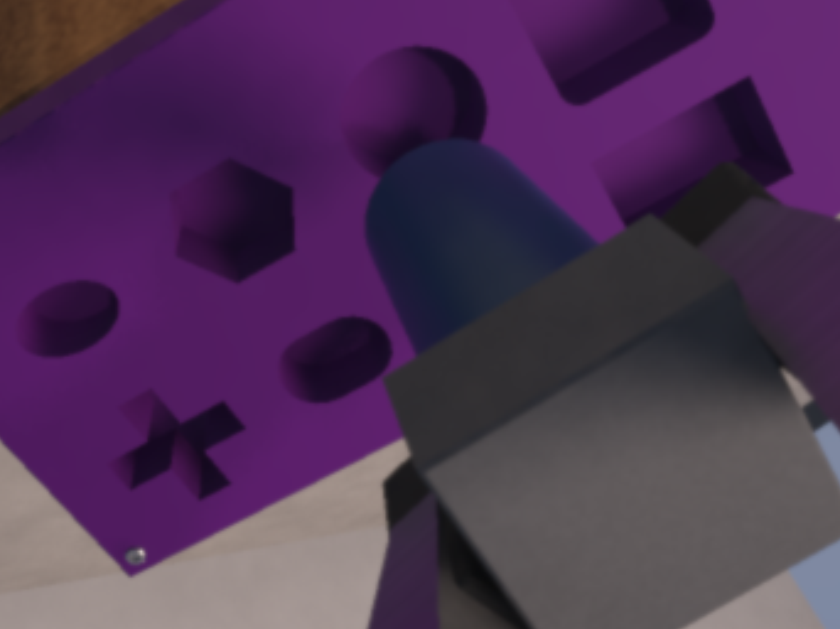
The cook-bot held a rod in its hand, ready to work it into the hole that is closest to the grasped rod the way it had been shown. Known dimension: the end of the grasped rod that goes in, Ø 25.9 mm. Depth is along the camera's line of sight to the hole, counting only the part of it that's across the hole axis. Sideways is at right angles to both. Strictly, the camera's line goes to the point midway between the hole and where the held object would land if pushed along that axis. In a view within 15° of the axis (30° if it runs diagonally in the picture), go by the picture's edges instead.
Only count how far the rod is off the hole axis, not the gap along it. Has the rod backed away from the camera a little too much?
Yes
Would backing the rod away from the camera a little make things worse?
Yes
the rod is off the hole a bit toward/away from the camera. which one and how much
away, 5.9 mm
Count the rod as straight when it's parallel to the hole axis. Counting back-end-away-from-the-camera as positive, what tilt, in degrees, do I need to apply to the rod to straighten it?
3 degrees
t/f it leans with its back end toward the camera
true
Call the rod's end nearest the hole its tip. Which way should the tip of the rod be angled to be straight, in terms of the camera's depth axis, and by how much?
Toward the camera, 3°
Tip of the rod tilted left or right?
Left
